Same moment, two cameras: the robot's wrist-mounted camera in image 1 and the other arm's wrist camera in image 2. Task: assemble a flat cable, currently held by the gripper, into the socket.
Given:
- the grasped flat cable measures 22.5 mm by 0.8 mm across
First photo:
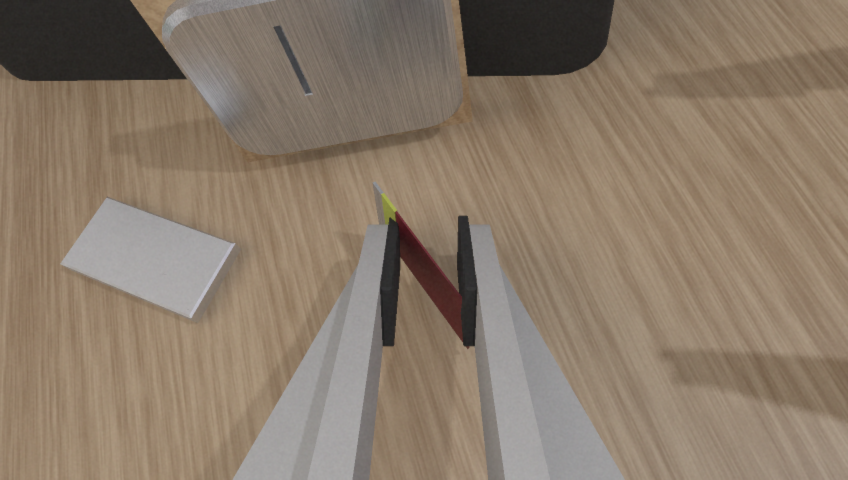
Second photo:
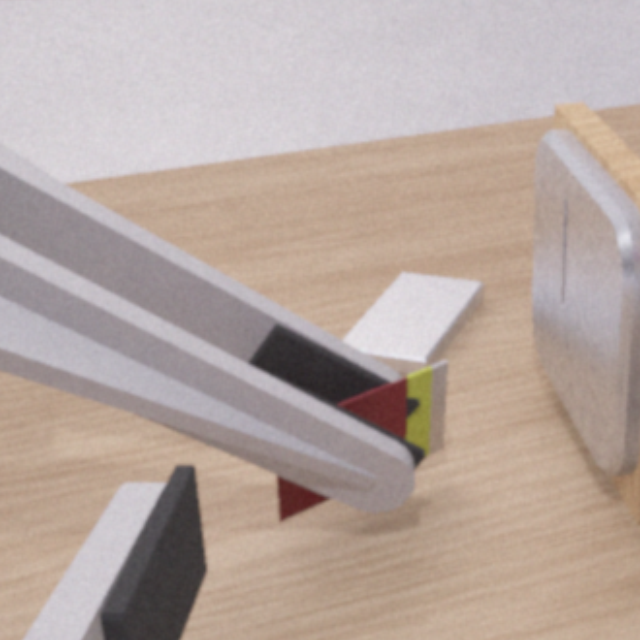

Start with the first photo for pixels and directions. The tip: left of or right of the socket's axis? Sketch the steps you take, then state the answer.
Tip at (377, 207), socket at (293, 63)
Gap along the axis ≈ 28.8 mm
Pushed straight in, it lands at (369, 118)
Its miss has a component of 71.6 px right
Scale that way ≈ 3.88 px/mm
Offset = 71.6 / 3.88 = 18.5 mm
Final answer: Right

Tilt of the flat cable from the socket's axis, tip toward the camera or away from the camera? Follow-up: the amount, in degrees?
Away, 5°

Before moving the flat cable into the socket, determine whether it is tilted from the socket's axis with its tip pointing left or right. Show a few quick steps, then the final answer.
Tip at (377, 207)
30 mm back along its center line: (443, 295)
If it were straight, that would be at (388, 316)
The difference has a component of 56.4 px right
At about 4.22 px/mm, that's 56.4 / 4.22 = 13.4 mm
Its rear end leans asin(13.4 / 30) = 27° that way, so its tip points left
Final answer: Left

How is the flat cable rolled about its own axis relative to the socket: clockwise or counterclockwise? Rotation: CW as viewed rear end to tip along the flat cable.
Clockwise

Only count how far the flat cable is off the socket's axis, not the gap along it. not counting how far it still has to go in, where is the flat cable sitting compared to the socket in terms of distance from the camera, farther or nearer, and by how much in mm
farther, 21.9 mm

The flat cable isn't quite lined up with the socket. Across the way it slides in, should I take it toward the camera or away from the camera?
toward
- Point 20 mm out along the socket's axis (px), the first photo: (295, 129)
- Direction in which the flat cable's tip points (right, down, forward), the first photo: [-0.55, -0.72, 0.41]
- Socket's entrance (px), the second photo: (564, 254)
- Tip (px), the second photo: (444, 405)
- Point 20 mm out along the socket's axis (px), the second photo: (471, 262)
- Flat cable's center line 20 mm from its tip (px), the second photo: (366, 439)
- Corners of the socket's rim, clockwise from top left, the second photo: (564, 198), (567, 201), (563, 306), (561, 303)
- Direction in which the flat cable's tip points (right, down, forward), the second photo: [0.77, -0.39, 0.51]
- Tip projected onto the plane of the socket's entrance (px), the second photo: (577, 390)
